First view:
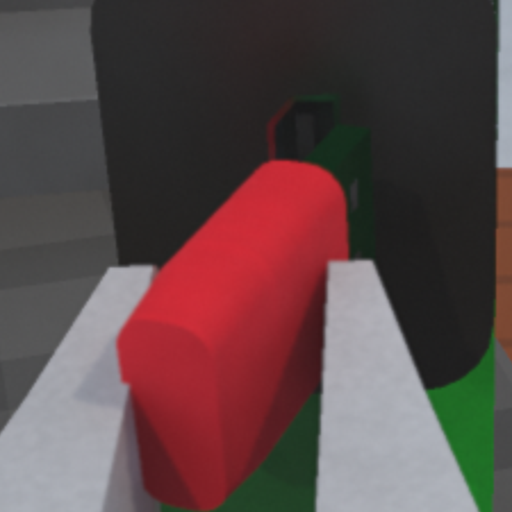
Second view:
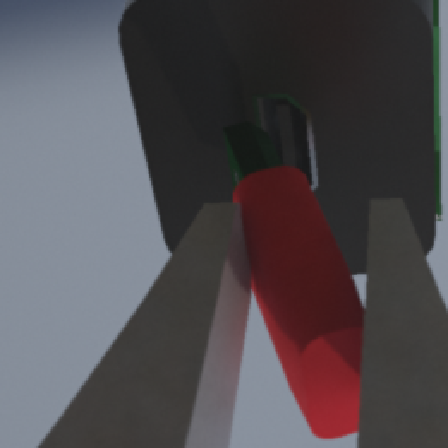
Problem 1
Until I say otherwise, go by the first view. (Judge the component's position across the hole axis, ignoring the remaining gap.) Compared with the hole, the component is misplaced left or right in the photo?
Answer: Right

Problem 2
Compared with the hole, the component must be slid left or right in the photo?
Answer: Left

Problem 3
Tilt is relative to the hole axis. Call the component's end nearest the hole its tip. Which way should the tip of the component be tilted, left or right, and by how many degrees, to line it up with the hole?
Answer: Left, 19.7 degrees

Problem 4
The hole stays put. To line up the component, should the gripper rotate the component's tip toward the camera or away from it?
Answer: Rotate the tip 2.5° away from the camera.
